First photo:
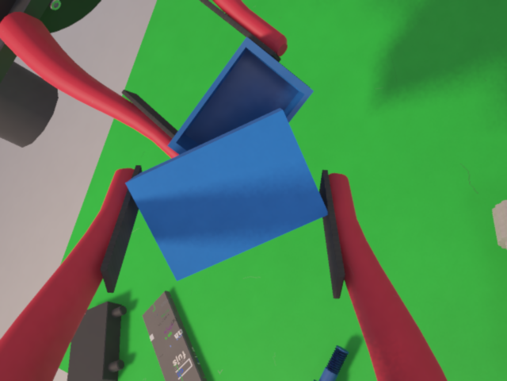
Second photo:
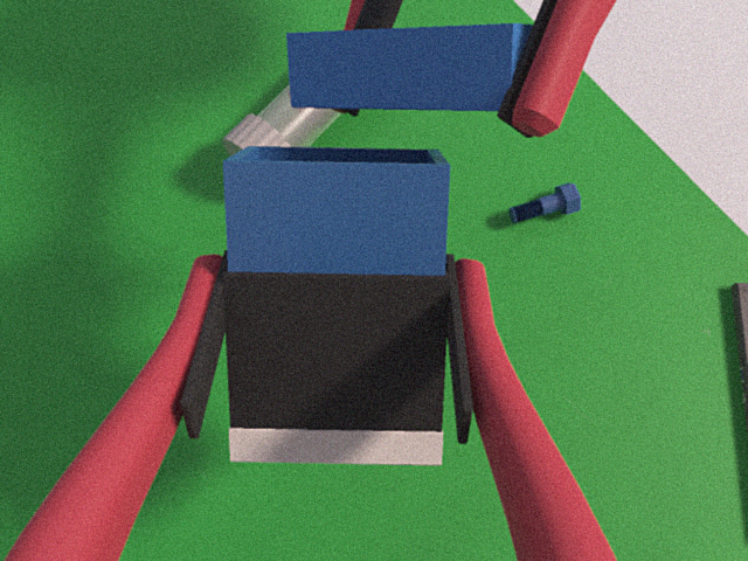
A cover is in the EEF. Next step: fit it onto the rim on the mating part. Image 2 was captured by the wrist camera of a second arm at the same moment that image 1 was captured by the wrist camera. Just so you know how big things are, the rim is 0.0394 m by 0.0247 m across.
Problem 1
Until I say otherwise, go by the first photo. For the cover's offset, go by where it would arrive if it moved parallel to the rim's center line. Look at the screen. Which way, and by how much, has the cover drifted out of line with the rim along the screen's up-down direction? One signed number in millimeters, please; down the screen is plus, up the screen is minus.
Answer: +18.7 mm

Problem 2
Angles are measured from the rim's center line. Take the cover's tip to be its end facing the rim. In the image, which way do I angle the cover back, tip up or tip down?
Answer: Tip up

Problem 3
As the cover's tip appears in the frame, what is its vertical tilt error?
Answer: Tip tilted down

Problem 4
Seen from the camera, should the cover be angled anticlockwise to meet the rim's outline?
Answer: Yes

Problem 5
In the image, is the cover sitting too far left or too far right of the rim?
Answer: Left

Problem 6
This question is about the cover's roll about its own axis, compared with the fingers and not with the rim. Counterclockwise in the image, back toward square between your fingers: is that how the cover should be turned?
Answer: No

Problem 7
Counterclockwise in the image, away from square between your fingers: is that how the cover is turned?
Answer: Yes

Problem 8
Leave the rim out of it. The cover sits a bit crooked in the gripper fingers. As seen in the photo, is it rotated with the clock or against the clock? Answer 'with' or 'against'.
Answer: against
